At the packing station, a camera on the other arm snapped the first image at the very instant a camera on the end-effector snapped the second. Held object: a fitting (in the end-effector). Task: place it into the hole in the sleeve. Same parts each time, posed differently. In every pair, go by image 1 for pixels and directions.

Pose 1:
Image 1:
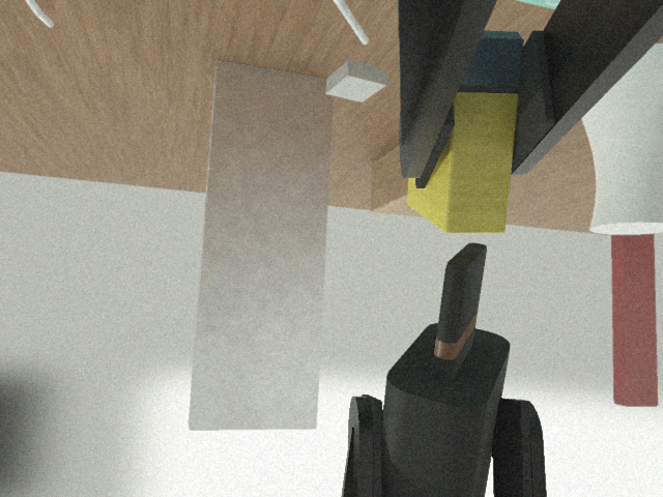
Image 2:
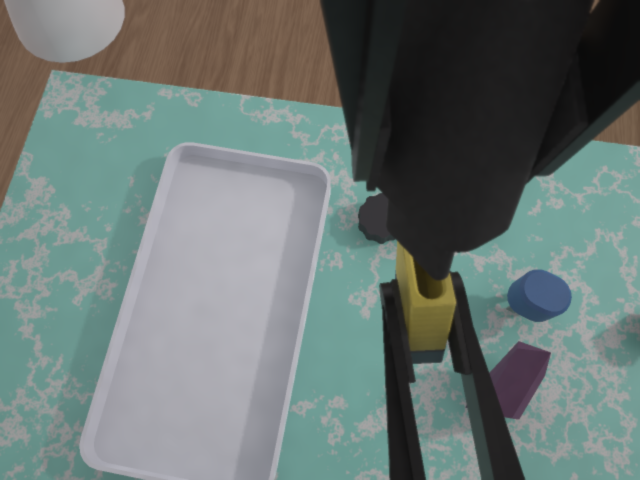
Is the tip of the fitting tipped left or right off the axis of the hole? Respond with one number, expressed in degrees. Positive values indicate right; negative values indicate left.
3

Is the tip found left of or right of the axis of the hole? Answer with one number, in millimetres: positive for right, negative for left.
5.4

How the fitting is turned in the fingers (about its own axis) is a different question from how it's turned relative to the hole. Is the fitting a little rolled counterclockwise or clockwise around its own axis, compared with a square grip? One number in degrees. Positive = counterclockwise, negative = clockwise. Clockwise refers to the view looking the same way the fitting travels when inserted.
31

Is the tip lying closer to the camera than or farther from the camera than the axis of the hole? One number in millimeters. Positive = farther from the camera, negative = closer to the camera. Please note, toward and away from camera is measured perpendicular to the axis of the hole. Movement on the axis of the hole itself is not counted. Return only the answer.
-1.8

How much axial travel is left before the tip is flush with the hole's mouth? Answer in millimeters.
9.1 mm

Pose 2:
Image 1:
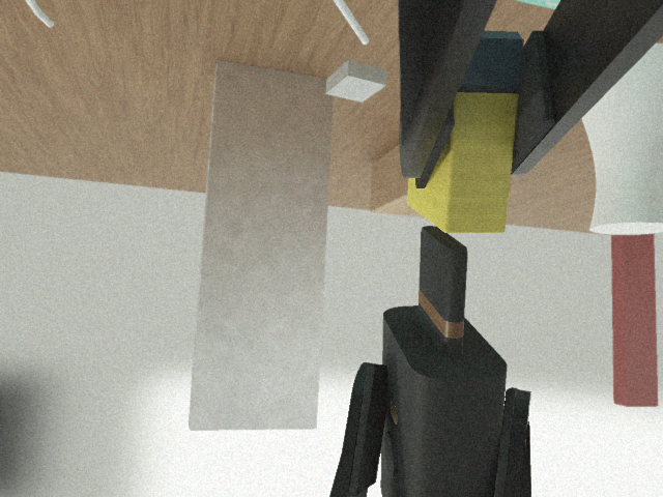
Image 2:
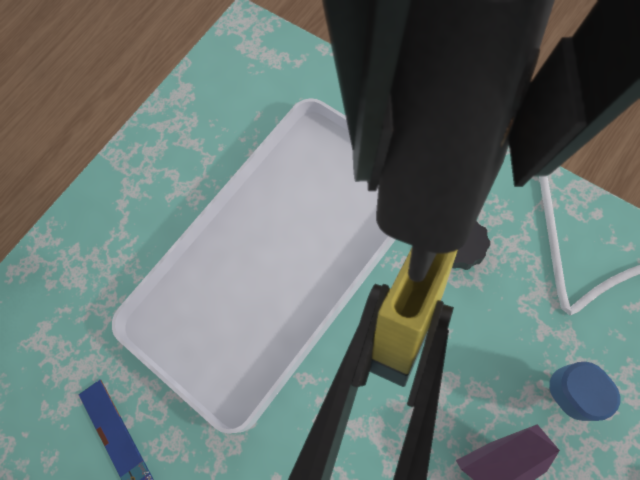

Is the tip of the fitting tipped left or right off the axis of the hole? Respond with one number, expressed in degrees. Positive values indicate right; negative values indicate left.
-1

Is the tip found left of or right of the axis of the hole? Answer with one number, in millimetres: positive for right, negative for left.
-1.6

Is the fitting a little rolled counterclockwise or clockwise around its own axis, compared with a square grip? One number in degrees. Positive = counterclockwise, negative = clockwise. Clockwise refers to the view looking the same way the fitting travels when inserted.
-29

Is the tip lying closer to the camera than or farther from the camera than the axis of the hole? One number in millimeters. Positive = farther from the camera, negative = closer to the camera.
6.5

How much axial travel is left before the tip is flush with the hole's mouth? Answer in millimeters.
6.8 mm

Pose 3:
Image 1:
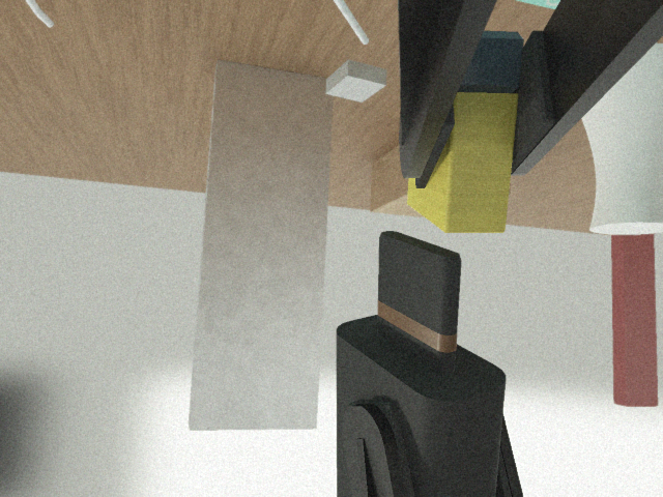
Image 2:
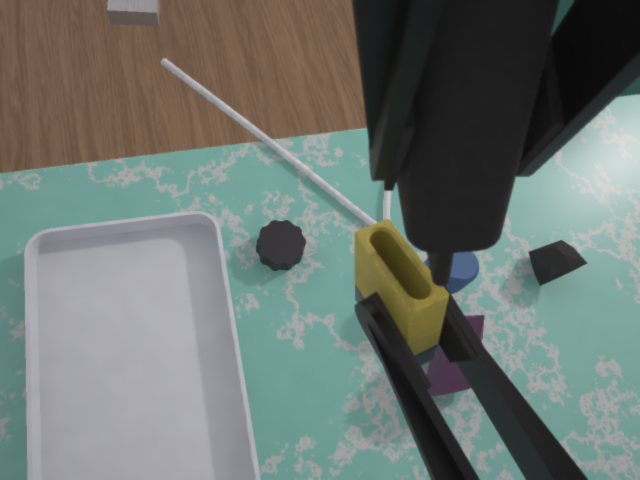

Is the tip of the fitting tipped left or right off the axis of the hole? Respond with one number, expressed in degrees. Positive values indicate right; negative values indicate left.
-1

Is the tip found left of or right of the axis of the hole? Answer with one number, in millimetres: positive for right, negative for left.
-7.8

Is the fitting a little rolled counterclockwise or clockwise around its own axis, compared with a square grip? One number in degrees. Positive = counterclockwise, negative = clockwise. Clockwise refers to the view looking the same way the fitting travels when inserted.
0

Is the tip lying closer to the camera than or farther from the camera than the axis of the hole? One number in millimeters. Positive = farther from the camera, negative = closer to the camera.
-8.1

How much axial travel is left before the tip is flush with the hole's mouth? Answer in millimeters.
5.5 mm
